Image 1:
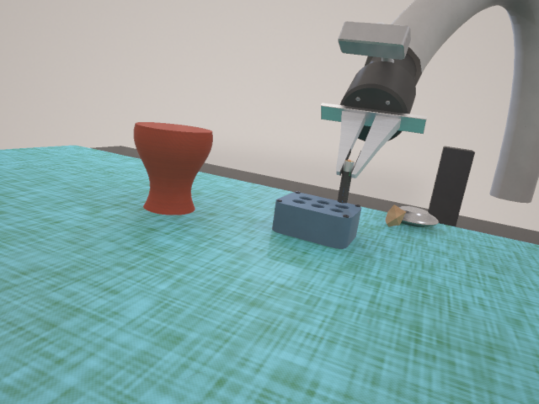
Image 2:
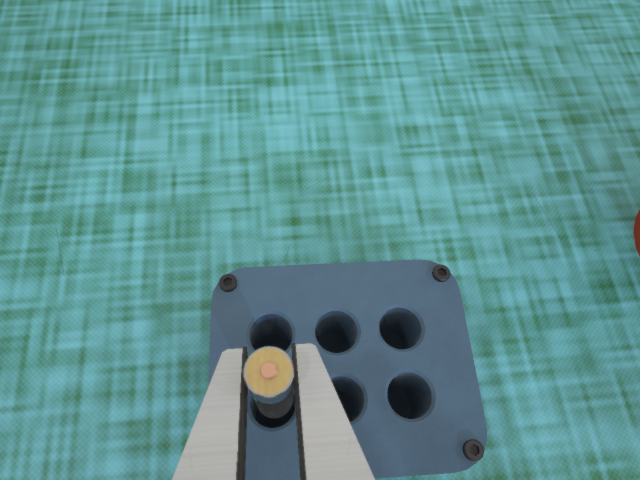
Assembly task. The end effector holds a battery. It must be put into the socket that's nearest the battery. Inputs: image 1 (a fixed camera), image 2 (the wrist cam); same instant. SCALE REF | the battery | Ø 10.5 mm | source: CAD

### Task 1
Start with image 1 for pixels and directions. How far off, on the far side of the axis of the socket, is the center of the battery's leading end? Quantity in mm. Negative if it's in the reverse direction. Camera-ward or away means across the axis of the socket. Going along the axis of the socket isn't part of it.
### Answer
-0.4
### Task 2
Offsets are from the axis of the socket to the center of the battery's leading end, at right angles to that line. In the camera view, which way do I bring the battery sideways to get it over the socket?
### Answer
To the right
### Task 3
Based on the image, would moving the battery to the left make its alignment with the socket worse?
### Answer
Yes
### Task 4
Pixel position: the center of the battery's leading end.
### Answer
x=342, y=202
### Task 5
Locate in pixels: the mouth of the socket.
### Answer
x=342, y=206
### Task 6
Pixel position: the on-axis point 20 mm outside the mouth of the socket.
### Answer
x=345, y=188
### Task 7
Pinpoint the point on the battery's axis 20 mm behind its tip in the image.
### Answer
x=345, y=183
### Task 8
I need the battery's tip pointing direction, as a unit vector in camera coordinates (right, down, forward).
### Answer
[-0.12, 0.96, 0.25]
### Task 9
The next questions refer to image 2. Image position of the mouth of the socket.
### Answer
x=272, y=403
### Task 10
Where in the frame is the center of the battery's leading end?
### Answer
x=274, y=398
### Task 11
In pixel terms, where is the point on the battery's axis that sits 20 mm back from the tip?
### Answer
x=272, y=388
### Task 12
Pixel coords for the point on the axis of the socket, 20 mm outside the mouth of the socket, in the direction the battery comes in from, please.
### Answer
x=270, y=393
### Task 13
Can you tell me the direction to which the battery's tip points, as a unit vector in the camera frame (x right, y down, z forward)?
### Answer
[-0.04, 0.43, 0.90]
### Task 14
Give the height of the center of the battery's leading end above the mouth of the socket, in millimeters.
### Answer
4.8
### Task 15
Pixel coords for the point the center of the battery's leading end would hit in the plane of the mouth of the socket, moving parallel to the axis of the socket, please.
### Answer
x=275, y=401
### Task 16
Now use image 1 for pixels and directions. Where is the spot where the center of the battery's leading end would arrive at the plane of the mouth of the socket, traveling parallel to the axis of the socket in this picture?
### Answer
x=341, y=206
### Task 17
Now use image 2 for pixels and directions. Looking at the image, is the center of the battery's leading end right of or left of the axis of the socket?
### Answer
right
